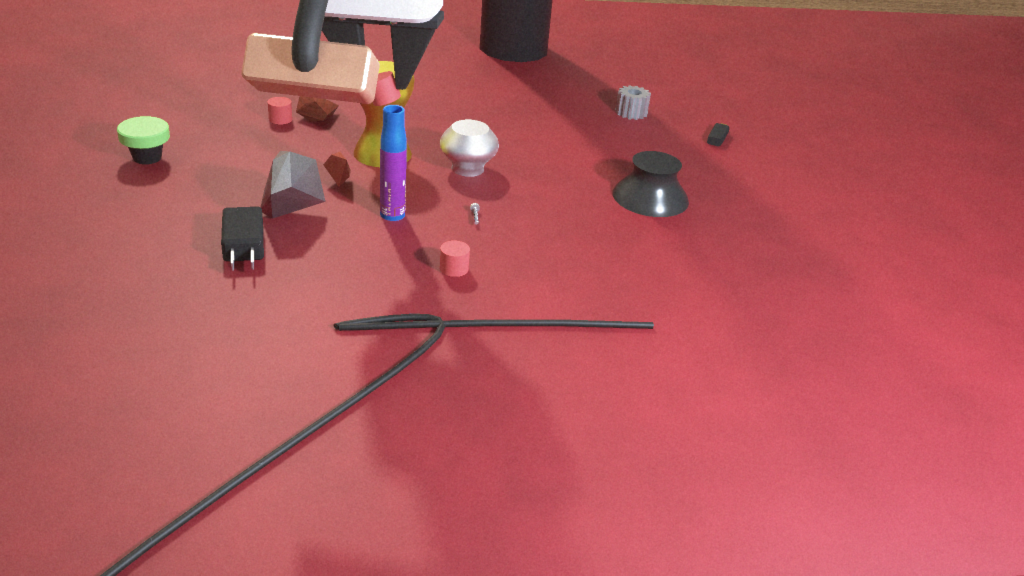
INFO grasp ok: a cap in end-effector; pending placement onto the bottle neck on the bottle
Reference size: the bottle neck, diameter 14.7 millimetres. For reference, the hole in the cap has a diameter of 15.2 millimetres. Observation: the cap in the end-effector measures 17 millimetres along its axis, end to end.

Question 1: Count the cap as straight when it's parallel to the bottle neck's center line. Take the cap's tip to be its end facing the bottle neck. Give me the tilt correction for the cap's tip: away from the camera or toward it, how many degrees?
Away from the camera, 8°
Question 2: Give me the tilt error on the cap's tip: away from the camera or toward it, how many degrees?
Toward the camera, 8°
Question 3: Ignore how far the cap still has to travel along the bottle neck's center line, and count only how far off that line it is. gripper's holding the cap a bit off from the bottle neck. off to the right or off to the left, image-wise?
to the left
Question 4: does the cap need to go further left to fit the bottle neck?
no
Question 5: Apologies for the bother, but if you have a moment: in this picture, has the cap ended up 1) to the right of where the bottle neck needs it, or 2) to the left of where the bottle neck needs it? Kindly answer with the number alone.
2
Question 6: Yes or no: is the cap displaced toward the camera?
Yes
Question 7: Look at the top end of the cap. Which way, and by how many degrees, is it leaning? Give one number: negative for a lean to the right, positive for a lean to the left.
+20°
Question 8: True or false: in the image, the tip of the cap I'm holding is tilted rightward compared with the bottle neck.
True
